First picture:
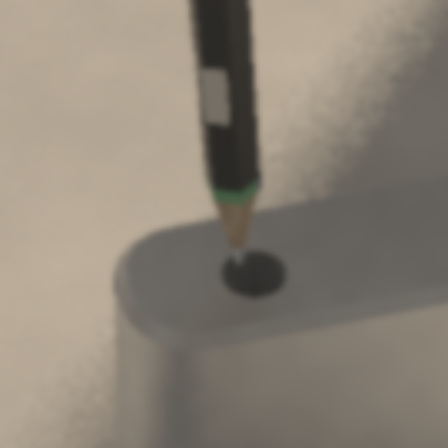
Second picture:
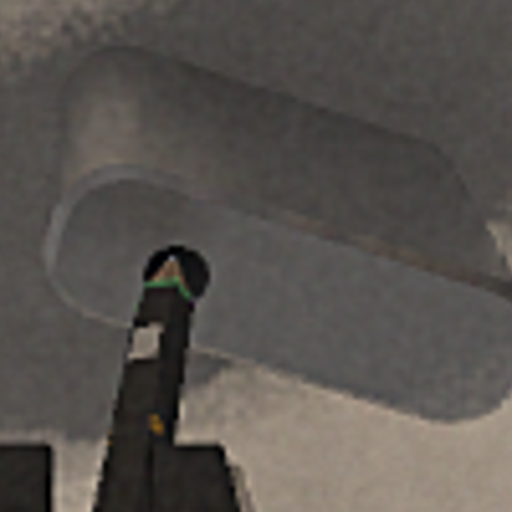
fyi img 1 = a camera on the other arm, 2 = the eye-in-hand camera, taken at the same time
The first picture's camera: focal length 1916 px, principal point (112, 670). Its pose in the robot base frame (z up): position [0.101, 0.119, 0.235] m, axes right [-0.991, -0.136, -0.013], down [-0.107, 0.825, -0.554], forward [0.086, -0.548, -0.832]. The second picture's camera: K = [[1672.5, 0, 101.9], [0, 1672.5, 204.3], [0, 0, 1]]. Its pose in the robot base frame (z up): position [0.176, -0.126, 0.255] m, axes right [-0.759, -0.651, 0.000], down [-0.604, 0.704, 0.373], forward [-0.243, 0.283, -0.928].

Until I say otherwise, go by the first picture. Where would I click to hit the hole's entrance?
(253, 273)
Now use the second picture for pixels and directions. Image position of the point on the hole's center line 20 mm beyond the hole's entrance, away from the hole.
(183, 345)
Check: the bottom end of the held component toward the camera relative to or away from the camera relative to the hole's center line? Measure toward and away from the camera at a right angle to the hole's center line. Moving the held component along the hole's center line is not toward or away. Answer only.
toward
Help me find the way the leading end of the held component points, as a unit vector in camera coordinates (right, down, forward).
[0.11, -0.36, 0.93]
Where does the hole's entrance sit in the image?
(176, 276)
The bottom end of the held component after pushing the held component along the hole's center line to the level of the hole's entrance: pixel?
(173, 258)
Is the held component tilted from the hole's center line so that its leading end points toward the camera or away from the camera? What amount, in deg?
1° away
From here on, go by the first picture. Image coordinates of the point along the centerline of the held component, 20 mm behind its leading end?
(230, 148)
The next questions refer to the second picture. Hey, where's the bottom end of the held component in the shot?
(173, 258)
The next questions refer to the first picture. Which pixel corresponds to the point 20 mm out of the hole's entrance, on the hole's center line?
(261, 154)
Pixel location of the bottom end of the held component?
(239, 261)
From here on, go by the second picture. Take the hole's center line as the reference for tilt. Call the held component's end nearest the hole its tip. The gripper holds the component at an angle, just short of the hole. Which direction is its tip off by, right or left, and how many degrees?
Right, 6 degrees
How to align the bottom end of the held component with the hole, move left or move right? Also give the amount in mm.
0.1 mm right
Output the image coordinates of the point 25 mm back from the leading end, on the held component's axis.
(158, 342)
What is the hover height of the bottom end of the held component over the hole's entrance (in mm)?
0.2
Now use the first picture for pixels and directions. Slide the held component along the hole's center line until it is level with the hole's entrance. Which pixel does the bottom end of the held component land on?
(239, 262)
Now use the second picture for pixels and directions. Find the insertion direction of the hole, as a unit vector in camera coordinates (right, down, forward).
[0.00, -0.37, 0.93]
